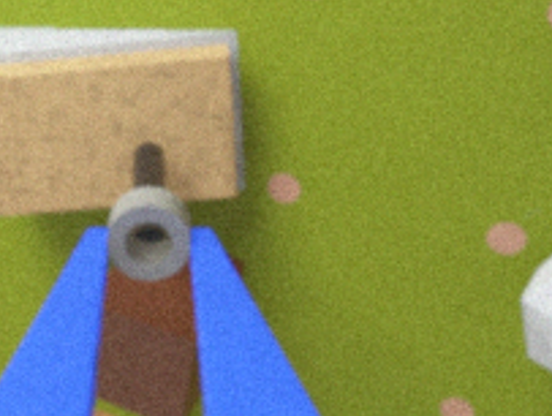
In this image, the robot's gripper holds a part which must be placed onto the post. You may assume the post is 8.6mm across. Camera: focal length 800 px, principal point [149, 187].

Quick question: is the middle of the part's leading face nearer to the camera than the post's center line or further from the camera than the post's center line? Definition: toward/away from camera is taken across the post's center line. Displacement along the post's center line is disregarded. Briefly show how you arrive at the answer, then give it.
Leading end at [150, 222], post at [148, 245]
Gap along the axis ≈ 3.6 mm
Pushed straight on, it lands at [150, 214]
Its miss has a component of 30.6 px nearer to the camera
Scale that way ≈ 4.24 px/mm
Offset = 30.6 / 4.24 = 7.2 mm
=> nearer
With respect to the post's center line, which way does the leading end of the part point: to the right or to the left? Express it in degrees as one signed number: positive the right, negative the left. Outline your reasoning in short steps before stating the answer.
Leading end at [150, 222]
10 mm back along its center line: [148, 246]
If it were straight, that would be at [150, 246]
The difference has a component of 2.0 px to the left
At about 5.21 px/mm, that's 2.0 / 5.21 = 0.4 mm
Its rear end leans asin(0.4 / 10) = 2° that way, so its leading end points to the right
=> 2
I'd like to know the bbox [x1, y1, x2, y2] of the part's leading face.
[110, 186, 190, 257]
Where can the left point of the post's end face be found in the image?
[128, 245]
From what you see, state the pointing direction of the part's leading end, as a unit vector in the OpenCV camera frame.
[0.04, -0.41, 0.91]
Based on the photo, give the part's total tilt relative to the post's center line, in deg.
2°
